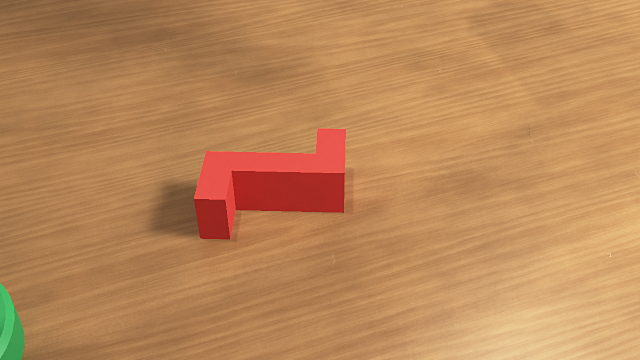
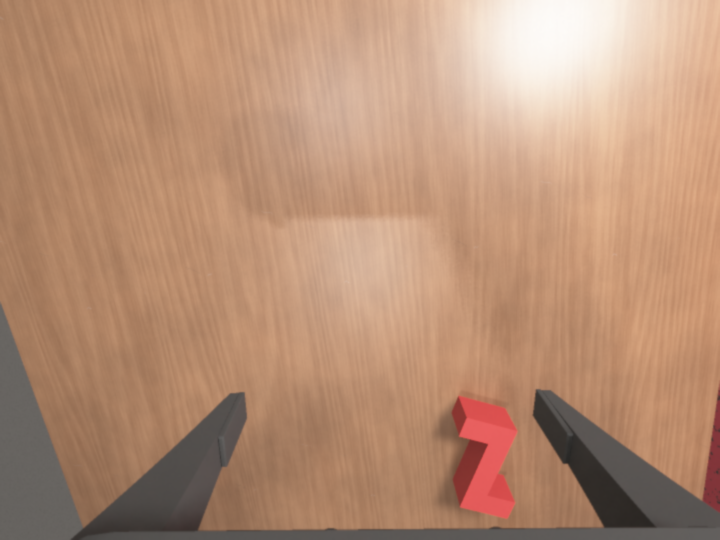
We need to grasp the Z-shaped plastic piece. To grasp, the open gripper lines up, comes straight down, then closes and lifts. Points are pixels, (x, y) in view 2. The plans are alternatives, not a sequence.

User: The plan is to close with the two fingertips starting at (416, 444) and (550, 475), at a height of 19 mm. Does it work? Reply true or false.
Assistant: true

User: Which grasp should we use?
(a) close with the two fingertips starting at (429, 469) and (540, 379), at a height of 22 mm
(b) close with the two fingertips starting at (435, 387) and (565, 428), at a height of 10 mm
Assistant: (a)

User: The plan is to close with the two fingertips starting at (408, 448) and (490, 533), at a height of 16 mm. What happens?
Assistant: A finger catches its edge, and pushes it aside.

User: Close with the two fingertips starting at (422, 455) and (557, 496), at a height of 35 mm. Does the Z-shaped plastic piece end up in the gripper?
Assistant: No.

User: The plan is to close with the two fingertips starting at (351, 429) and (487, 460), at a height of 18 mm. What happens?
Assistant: A finger hits the Z-shaped plastic piece on the way in.

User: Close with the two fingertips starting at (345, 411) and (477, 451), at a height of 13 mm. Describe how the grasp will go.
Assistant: A finger hits the Z-shaped plastic piece on the way in.
